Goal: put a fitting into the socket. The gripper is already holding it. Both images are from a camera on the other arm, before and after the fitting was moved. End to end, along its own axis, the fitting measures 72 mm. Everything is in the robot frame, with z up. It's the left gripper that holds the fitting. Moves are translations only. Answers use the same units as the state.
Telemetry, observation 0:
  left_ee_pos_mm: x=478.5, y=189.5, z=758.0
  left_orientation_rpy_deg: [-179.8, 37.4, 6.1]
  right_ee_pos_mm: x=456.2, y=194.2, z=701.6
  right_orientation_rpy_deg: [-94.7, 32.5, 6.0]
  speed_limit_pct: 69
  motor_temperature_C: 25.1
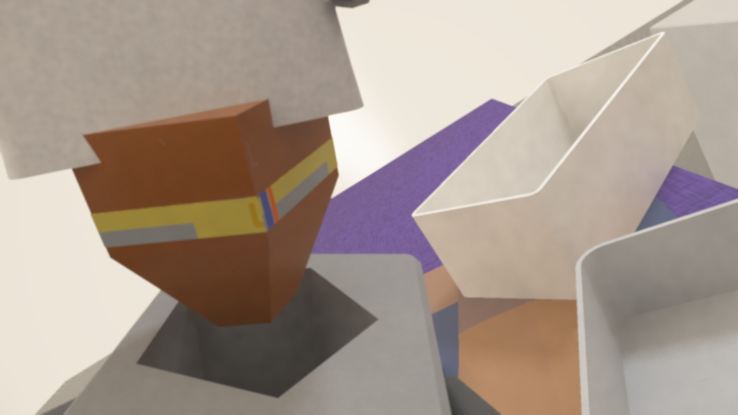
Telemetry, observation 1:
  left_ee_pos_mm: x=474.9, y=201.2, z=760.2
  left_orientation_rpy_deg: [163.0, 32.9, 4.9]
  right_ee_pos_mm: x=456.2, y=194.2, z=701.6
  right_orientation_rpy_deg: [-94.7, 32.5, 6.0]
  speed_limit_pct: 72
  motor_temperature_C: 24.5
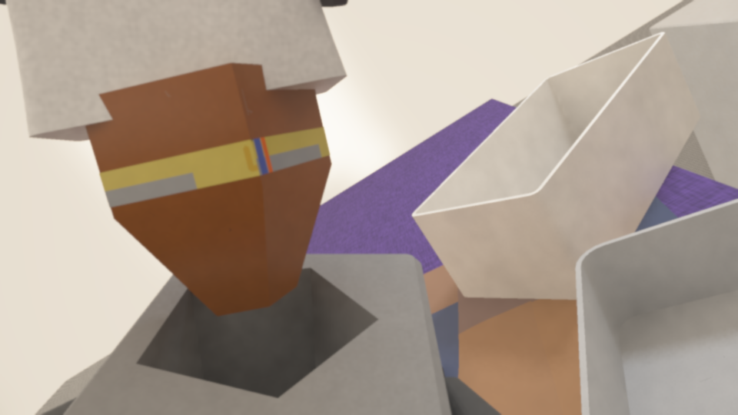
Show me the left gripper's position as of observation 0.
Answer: x=478.5, y=189.5, z=758.0

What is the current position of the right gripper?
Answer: x=456.2, y=194.2, z=701.6
